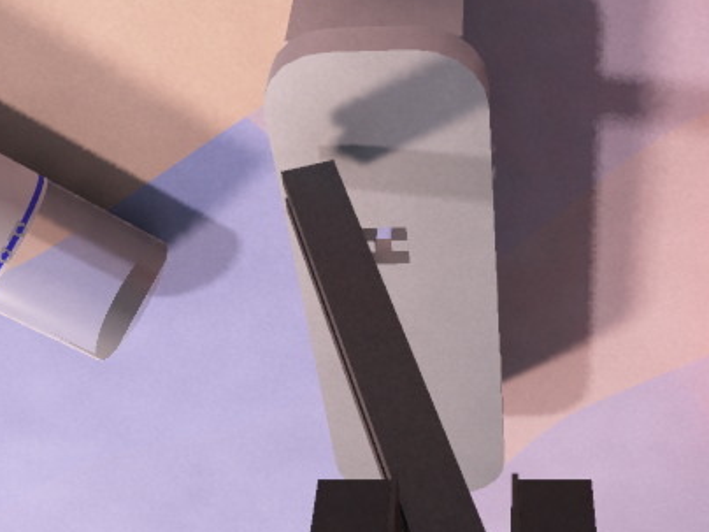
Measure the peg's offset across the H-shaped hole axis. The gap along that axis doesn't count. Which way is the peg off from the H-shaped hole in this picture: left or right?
left
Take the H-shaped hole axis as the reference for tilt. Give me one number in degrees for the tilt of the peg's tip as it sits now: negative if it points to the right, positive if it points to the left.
+20°
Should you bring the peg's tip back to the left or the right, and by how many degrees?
The right, 20°
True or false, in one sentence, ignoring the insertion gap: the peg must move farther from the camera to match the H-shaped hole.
True, it must move farther from the camera.
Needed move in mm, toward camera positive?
-15.6 mm
